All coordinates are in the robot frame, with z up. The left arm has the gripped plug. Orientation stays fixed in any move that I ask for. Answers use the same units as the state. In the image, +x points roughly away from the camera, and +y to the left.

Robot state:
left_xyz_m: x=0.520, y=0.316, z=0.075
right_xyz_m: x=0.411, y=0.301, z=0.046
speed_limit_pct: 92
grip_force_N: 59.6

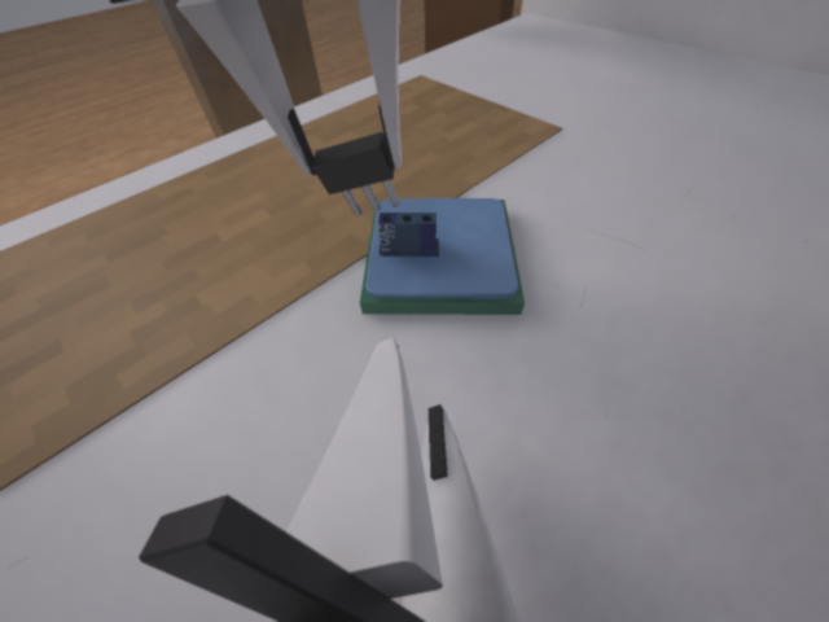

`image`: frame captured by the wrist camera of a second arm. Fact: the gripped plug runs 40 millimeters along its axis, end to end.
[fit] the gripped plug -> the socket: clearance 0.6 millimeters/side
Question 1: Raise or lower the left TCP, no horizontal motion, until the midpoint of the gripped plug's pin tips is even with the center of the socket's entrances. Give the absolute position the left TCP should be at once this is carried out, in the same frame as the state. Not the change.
x=0.520, y=0.316, z=0.066
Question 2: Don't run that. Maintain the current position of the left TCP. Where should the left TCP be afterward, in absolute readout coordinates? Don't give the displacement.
x=0.520, y=0.316, z=0.075
